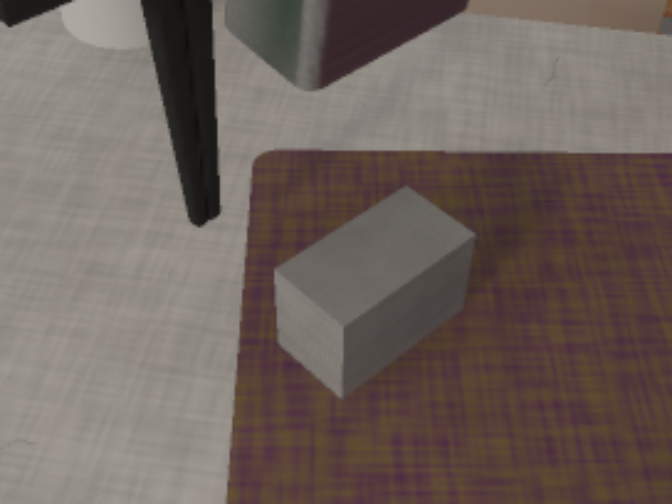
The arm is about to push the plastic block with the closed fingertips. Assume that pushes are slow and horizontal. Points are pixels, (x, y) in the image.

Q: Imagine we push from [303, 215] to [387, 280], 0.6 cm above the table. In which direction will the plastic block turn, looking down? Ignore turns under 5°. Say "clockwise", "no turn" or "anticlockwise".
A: clockwise
